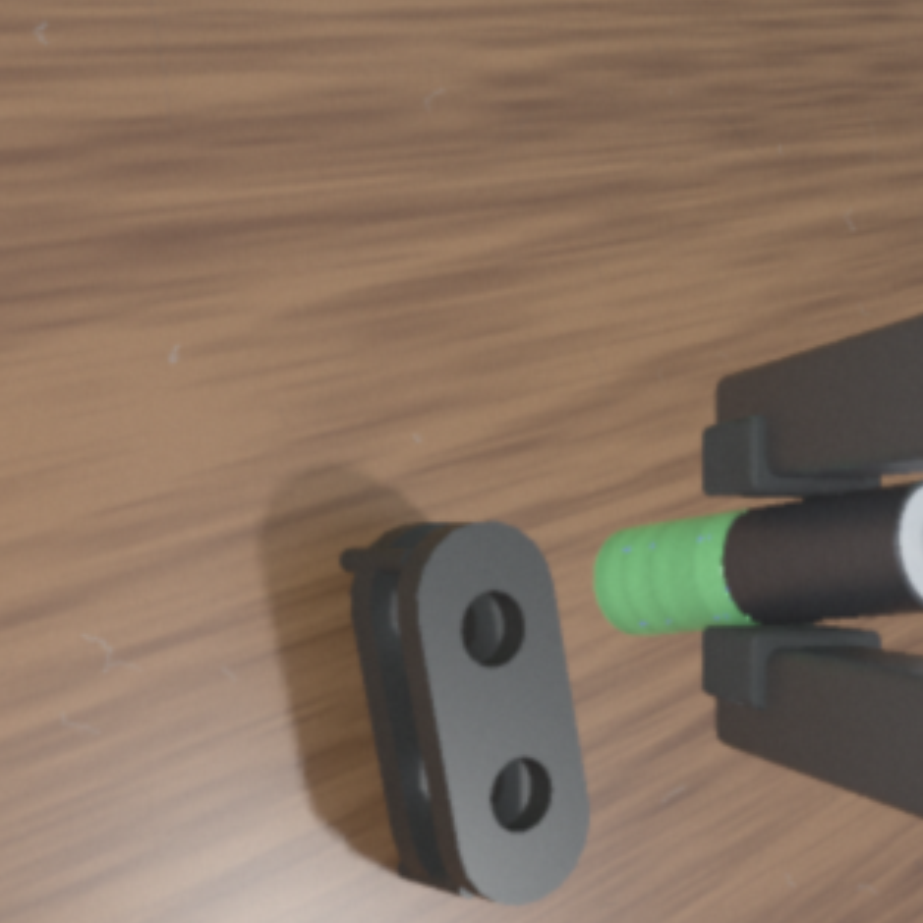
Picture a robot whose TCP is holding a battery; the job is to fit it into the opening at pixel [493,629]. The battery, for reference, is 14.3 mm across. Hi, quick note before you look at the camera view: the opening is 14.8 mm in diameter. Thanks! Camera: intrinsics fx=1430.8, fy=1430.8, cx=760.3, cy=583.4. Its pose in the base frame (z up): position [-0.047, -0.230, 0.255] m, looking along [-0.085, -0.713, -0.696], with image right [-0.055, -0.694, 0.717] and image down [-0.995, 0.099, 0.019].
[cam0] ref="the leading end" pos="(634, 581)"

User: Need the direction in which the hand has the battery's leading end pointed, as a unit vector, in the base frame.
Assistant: [-0.10, 0.00, -1.00]

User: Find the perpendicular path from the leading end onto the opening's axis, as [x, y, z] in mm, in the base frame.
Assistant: [-14.0, -35.2, 0.0]

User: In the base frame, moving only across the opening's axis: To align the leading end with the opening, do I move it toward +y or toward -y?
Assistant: -y

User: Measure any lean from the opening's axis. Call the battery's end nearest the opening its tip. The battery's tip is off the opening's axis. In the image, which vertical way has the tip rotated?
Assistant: Down

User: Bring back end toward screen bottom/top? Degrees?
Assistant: Toward screen bottom, 6°

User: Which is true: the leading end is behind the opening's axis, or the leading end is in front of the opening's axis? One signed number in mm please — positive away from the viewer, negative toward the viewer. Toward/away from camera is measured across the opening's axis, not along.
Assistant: -36.9

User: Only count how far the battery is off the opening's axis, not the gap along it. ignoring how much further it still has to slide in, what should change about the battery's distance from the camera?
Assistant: make it farther

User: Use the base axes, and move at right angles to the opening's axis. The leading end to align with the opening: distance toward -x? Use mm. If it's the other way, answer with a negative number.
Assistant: 14.0

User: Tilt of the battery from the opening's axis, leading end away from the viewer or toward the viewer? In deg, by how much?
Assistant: away, 1°
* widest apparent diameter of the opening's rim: 78 px
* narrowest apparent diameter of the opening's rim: 64 px
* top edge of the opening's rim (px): (495, 590)
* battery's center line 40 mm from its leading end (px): (867, 553)
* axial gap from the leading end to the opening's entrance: 82.6 mm
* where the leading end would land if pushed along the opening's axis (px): (317, 572)
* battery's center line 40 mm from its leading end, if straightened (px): (870, 588)
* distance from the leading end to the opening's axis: 37.9 mm
